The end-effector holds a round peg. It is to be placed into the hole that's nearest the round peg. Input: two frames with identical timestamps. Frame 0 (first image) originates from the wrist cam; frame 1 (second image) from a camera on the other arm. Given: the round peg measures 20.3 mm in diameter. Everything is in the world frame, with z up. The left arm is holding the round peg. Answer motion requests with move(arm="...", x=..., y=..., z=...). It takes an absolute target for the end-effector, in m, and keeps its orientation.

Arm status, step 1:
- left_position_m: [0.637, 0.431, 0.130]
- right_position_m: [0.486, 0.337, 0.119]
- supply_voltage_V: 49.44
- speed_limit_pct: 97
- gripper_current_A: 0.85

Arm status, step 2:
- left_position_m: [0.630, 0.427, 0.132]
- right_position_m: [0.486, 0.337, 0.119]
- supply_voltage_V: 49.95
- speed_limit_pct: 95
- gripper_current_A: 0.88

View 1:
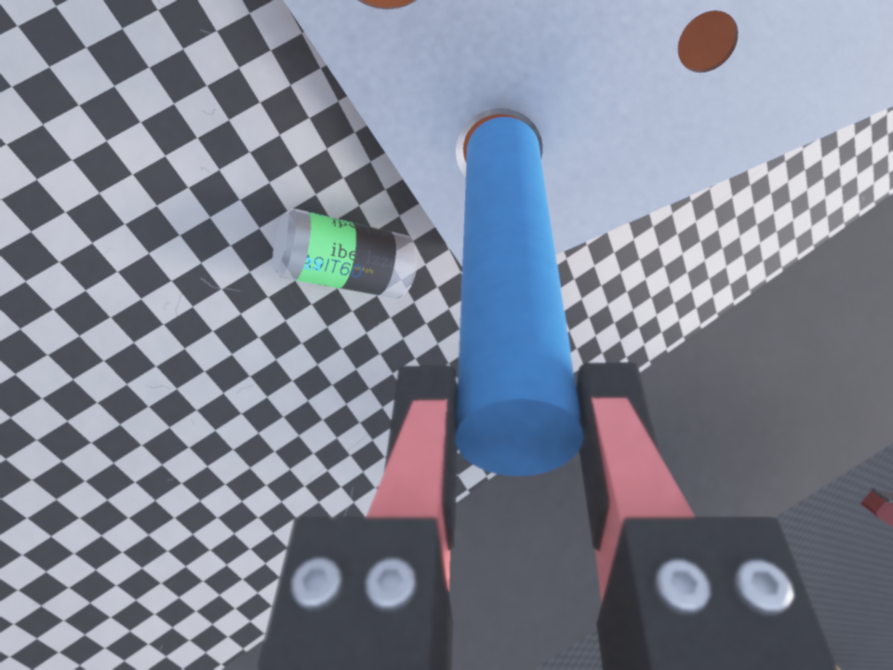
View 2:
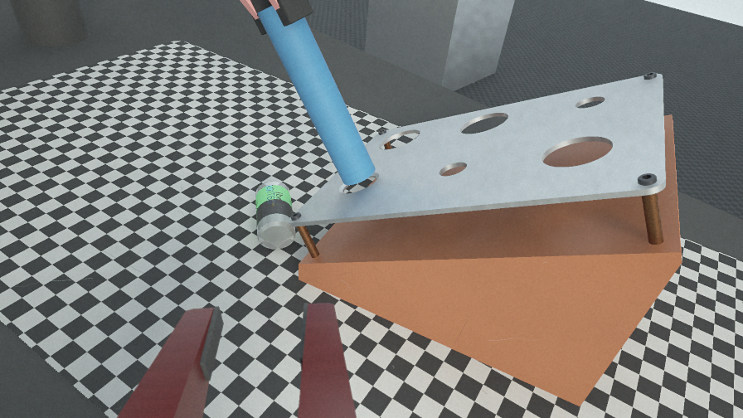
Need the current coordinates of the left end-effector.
[0.630, 0.427, 0.132]
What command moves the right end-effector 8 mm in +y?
move(arm="right", x=0.486, y=0.345, z=0.119)
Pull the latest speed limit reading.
95%
